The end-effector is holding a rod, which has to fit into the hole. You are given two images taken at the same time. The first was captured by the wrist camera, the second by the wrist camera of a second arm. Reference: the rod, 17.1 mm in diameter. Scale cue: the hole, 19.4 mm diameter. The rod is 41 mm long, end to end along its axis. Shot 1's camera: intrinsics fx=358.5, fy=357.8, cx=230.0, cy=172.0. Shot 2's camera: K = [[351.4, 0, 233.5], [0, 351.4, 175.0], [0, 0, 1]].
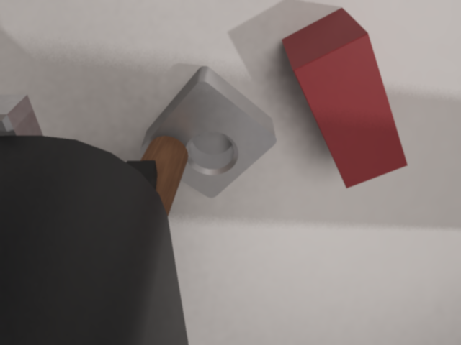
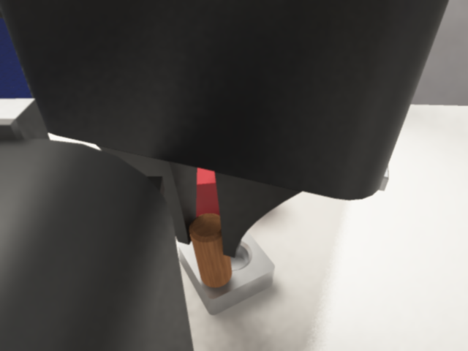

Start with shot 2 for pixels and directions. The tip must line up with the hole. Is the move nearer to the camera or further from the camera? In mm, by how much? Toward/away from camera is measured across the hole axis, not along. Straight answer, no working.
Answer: Further, 15.8 mm
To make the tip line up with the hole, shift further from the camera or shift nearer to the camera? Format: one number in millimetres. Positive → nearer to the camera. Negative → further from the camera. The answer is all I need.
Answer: -15.8
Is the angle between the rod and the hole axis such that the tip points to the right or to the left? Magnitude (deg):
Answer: Right, 5°
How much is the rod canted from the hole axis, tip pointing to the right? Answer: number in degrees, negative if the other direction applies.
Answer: +5
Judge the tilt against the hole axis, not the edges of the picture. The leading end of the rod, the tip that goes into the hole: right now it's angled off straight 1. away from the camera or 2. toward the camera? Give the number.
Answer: 1
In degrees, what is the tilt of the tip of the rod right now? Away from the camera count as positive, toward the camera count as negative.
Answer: +4°
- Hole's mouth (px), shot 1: (211, 154)
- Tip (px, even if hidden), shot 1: (168, 151)
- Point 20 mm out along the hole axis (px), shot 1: (209, 183)
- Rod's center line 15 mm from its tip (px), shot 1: (160, 171)
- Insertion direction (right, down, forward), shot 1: [-0.01, -0.61, 0.79]
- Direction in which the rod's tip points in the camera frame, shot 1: [0.09, -0.56, 0.82]
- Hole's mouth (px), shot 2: (232, 254)
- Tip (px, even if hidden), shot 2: (216, 274)
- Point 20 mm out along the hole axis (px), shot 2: (233, 230)
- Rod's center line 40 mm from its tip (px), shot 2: (207, 226)
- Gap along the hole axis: 2.4 mm
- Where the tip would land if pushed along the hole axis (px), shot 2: (216, 277)
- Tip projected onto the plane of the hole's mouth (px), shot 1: (169, 148)
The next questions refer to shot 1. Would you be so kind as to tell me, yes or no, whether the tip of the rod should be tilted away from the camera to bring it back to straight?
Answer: No
